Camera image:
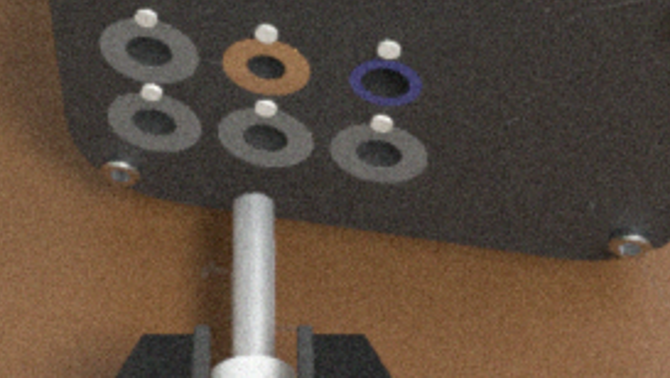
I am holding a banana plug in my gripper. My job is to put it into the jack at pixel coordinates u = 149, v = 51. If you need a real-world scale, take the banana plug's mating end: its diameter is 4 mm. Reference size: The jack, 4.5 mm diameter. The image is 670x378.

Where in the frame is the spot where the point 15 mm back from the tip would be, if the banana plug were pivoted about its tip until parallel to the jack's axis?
[226, 341]

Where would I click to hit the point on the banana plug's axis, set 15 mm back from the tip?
[253, 344]

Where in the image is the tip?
[253, 200]

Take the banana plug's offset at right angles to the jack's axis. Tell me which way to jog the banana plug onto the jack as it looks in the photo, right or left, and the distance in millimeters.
Left, 13.0 millimeters

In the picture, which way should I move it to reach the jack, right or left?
left

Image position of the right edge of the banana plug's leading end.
[267, 201]

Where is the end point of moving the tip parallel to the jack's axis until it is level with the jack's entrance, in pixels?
[258, 174]

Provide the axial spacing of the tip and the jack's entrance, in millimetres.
3.0 mm

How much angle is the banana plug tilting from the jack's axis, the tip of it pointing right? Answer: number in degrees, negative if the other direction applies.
-9

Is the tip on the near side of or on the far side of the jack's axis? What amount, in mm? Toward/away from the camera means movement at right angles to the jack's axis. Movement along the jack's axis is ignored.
far side, 15.7 mm

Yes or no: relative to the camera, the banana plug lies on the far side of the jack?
Yes

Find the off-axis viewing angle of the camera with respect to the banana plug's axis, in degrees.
58°
